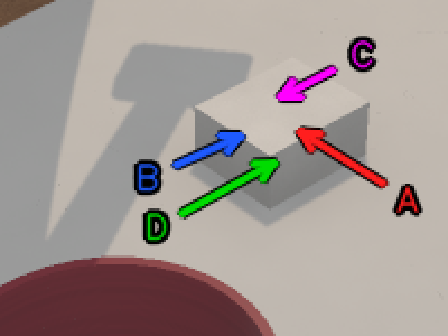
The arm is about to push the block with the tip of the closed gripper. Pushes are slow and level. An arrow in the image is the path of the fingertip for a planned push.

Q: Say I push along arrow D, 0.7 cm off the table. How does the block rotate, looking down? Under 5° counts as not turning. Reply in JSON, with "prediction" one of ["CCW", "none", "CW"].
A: {"prediction": "CCW"}

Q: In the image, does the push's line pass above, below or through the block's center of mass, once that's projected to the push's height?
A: Below it

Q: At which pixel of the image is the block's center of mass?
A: [281, 130]

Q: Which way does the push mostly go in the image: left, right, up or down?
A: right

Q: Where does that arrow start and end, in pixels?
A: From [182, 213] to [274, 162]
